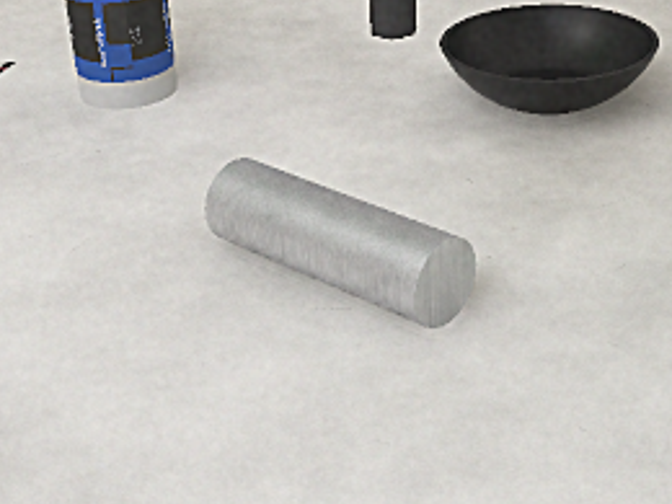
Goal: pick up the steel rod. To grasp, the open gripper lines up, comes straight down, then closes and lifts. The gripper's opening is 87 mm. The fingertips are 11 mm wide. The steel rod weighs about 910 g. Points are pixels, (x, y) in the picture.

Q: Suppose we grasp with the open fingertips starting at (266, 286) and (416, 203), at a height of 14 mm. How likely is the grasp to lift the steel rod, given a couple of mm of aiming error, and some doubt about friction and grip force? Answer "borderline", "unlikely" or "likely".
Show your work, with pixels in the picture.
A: Way in: clear.
The fingers overlap it by 22 mm from their tips.
Width at the pads: 35 mm
Once gripped, the pads press on it head-on.
Weight: about 910 g
Center of mass: (335, 238), 1 mm horizontally from the middle of where it's gripped
The pads can hold that.
Answer: likely
